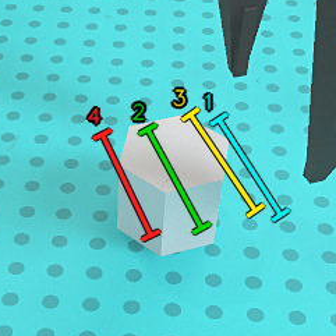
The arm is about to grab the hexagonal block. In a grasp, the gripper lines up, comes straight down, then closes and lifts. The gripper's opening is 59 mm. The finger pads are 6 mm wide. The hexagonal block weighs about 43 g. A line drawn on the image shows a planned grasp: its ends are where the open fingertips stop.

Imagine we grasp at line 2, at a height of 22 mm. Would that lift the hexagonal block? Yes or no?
Yes
